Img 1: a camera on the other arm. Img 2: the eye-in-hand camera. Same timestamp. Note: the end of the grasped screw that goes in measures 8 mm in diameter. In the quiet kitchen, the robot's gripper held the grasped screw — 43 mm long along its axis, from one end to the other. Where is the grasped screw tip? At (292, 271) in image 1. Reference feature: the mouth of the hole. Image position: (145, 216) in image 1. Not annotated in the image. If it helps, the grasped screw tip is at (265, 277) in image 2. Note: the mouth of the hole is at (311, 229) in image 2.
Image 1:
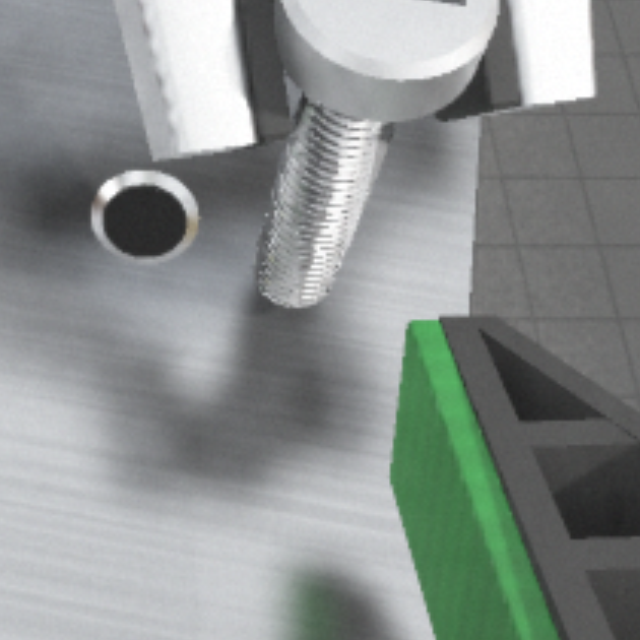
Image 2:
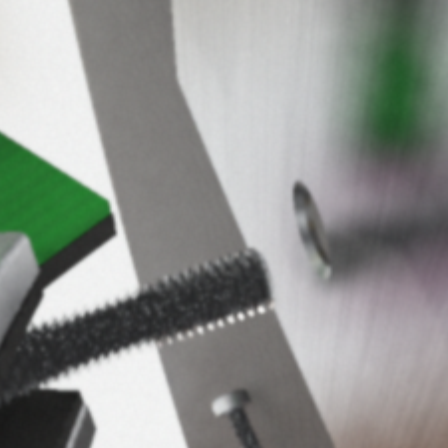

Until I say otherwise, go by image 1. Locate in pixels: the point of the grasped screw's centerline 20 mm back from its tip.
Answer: (331, 159)
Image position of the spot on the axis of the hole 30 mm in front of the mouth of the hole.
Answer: (169, 31)
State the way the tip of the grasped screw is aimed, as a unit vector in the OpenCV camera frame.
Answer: [-0.04, 0.50, 0.87]
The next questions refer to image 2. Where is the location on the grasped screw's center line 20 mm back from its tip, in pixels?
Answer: (105, 331)
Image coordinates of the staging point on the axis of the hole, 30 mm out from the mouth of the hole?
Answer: (30, 323)
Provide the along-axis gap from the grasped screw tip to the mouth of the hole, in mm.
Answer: 3
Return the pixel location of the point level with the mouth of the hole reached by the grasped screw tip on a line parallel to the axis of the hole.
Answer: (290, 269)
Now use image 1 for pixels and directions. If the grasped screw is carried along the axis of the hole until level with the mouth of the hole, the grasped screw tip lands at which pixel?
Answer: (287, 286)
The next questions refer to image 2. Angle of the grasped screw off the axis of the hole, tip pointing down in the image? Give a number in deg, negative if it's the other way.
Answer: 0
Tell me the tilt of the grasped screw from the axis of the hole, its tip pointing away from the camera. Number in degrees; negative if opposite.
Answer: 0
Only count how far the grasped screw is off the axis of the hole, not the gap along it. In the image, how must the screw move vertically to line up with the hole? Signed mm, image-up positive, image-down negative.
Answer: +3 mm
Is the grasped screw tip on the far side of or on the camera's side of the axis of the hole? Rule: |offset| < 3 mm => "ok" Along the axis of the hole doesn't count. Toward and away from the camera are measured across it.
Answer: Far side
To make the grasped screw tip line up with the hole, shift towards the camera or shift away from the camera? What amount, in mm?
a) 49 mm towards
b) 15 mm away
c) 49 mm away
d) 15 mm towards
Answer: d
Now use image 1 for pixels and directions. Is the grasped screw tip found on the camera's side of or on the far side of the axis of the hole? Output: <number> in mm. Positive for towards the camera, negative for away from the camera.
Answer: 4
